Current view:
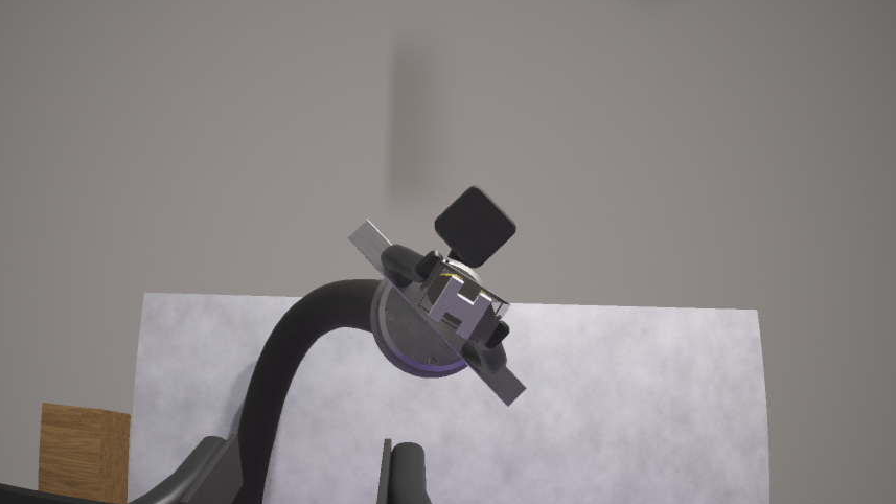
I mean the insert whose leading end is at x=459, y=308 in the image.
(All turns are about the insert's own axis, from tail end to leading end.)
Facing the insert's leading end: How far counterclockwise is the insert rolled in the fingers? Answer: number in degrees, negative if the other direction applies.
+15
